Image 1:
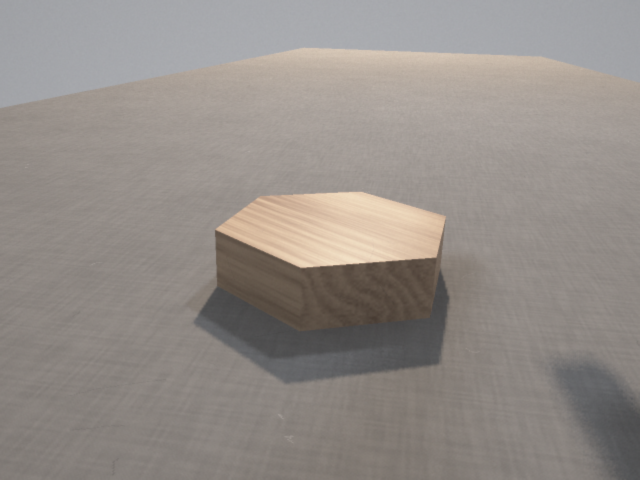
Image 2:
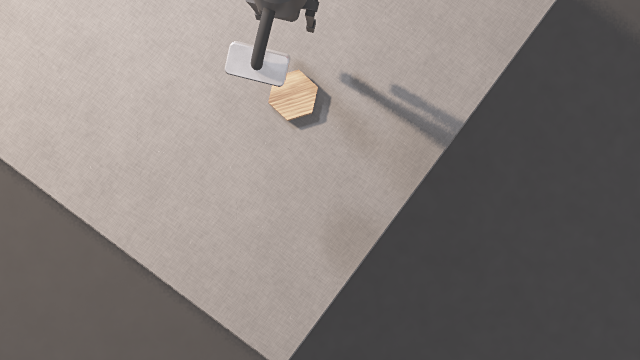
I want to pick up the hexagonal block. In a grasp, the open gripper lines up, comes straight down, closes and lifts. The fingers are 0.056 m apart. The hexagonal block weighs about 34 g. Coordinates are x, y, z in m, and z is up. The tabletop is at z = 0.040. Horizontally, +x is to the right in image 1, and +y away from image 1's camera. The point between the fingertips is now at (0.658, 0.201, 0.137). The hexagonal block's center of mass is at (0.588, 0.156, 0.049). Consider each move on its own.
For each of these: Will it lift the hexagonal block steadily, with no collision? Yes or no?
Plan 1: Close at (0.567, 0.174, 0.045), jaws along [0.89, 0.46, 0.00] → No
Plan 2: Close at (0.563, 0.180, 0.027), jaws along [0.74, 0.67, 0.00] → No
